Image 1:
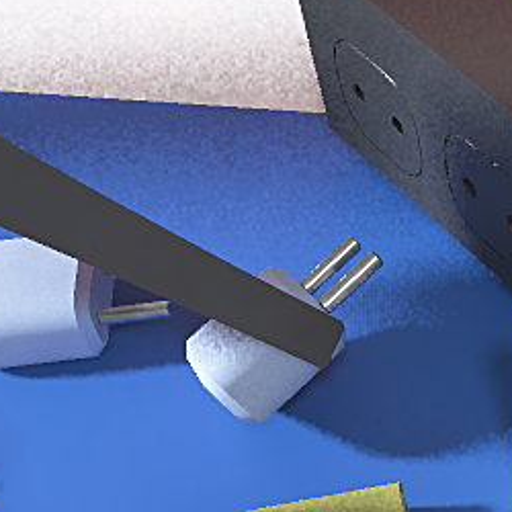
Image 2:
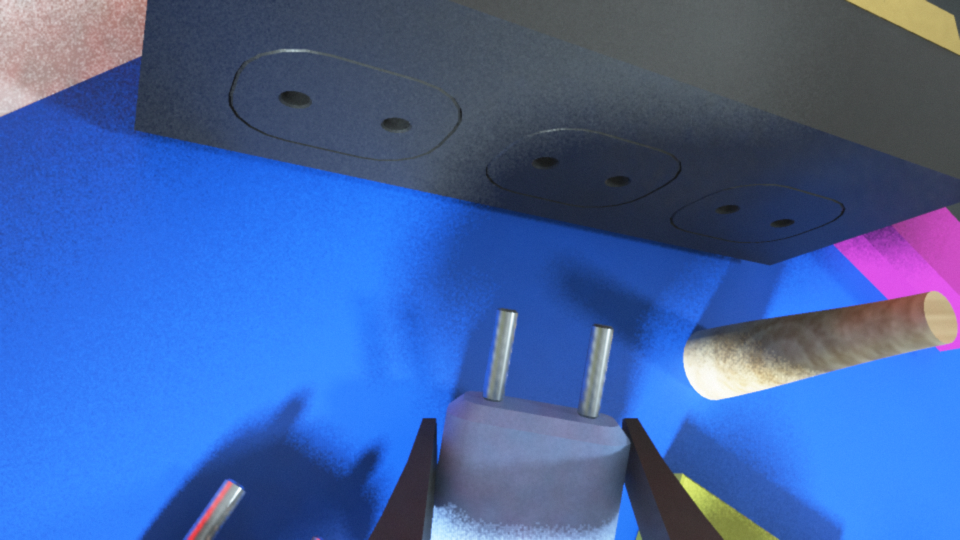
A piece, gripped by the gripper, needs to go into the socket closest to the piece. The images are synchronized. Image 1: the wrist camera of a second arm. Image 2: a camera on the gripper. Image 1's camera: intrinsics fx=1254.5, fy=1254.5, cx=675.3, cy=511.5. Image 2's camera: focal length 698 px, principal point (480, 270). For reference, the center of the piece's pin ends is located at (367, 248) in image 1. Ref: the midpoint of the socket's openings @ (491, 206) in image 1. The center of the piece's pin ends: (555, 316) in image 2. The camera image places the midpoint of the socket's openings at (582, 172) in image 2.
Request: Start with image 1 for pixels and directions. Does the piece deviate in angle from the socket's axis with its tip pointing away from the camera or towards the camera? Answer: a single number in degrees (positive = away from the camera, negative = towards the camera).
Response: -14

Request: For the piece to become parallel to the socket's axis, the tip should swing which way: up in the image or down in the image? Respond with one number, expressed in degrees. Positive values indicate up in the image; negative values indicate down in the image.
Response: -14

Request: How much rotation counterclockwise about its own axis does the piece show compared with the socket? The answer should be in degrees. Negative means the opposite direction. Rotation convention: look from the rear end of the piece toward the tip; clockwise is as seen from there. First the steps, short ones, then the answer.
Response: Across its tip, its midline runs from (361, 242) to (373, 255)
Matched to the socket, that would run from (363, 244) to (371, 253)
So it's rolled about 28° counterclockwise
Final answer: 28

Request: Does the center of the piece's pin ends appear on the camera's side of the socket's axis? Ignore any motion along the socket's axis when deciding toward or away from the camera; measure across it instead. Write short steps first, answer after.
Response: Image 1: tip at (367, 248), socket at (491, 206)
Image 2: tip at (555, 316), socket at (582, 172)
Let g be the gap along the axis, d the offset away from image 1's camera, and s the offset downward in image 1
s ≈ -5.0 mm
In image 1 it looks 32.3 mm out along the axis: 0.92 g + 0.4 d = 32.3
In image 2 it looks -6.5 mm across the axis (right is positive): -0.99 d + 0.13 s = -6.5
Solving: g = 32.5 mm, d = 5.9 mm
Final answer: no

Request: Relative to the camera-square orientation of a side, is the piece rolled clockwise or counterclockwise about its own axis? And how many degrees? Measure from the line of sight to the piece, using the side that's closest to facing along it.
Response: 19° clockwise
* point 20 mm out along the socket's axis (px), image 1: (427, 240)
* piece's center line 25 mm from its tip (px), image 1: (293, 317)
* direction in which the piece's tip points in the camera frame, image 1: [0.71, -0.70, 0.09]
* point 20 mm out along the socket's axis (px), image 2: (586, 260)
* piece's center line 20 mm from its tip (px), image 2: (538, 416)
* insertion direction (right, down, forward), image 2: [0.01, -0.95, 0.30]
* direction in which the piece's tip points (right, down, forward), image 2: [0.17, -0.99, -0.01]
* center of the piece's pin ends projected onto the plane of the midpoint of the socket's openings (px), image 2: (551, 166)
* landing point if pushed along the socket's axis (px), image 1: (474, 193)

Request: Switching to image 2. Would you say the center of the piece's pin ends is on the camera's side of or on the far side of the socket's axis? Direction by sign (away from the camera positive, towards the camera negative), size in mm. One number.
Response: -4.1

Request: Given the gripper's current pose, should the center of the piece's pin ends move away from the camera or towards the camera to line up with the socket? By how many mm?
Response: 4.1 mm away
